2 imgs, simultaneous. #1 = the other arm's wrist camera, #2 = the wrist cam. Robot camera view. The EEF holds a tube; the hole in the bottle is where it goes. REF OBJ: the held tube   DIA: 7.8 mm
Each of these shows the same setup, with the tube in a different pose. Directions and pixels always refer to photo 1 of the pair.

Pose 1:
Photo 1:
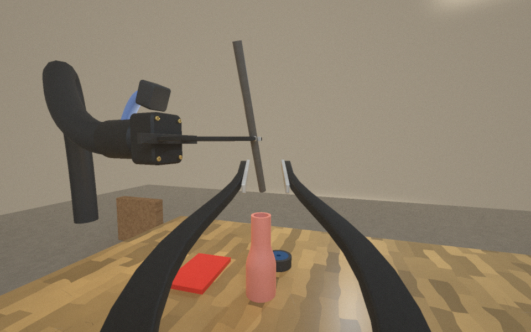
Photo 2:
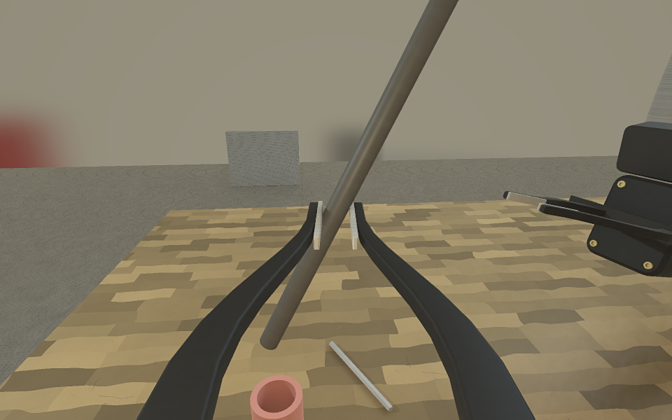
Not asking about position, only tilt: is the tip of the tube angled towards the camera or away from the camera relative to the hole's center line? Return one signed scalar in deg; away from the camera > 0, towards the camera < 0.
+24.7
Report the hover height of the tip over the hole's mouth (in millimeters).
28.0 mm

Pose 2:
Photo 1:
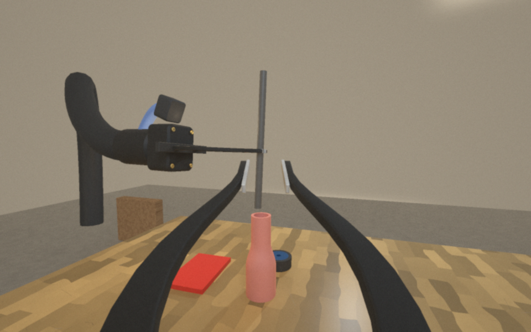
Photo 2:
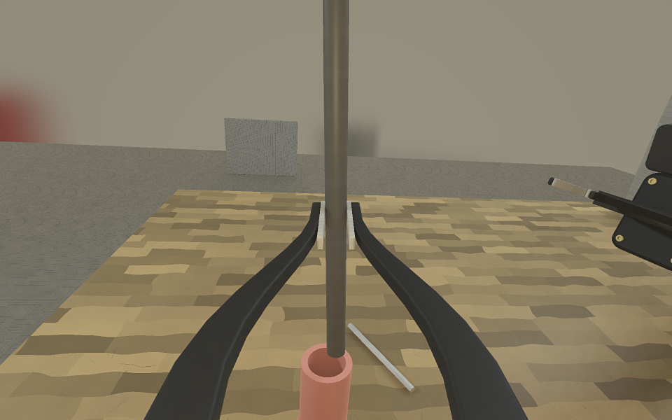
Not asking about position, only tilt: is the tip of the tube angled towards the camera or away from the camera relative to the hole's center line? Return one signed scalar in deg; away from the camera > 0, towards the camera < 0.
-3.0
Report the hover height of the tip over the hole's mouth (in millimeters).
8.6 mm

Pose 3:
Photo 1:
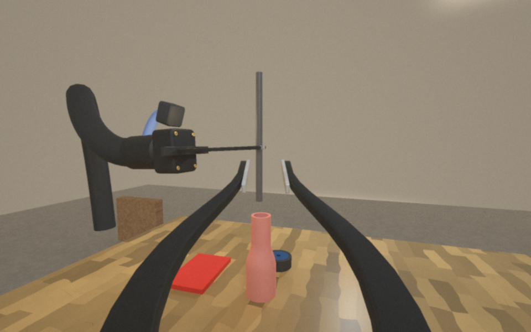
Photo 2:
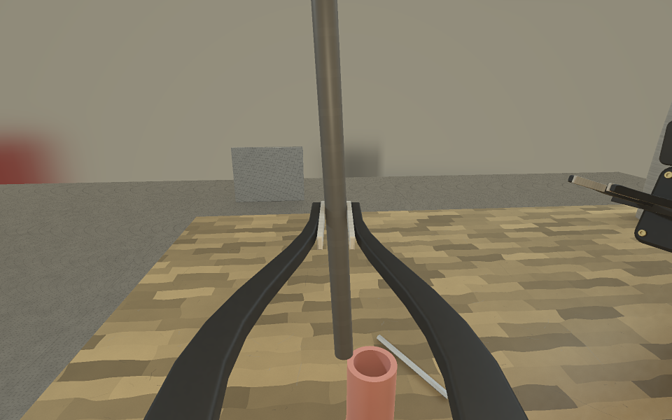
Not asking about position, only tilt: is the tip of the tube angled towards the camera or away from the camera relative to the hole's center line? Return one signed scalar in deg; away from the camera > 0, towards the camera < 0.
-3.4
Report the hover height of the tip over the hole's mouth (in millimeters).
12.3 mm

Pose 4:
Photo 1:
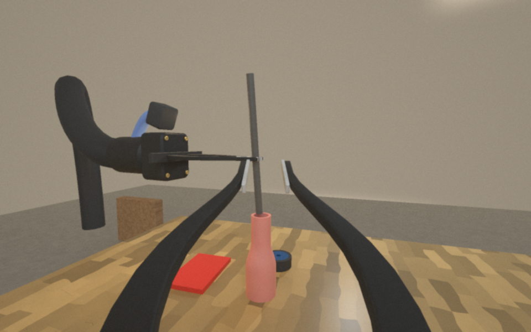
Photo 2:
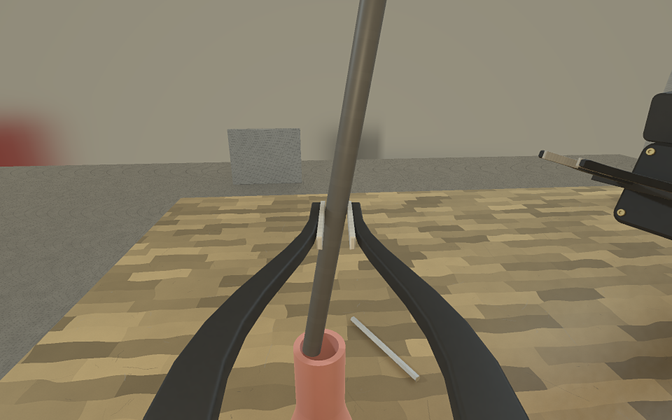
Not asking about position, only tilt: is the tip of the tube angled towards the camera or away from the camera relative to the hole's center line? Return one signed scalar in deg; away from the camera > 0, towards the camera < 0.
+8.7
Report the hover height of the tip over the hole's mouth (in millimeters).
1.2 mm
